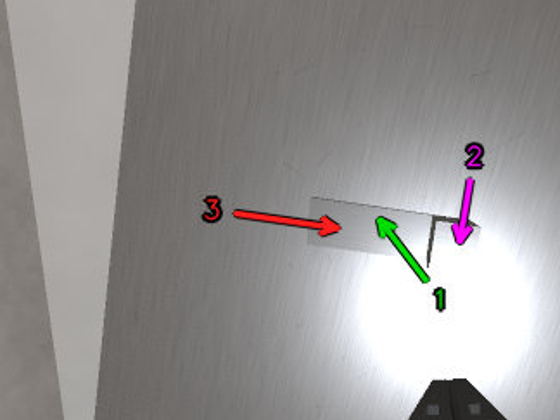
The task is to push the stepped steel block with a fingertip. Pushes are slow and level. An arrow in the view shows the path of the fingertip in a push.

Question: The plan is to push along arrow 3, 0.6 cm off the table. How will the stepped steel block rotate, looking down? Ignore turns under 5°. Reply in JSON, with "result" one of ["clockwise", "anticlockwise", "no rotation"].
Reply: {"result": "no rotation"}
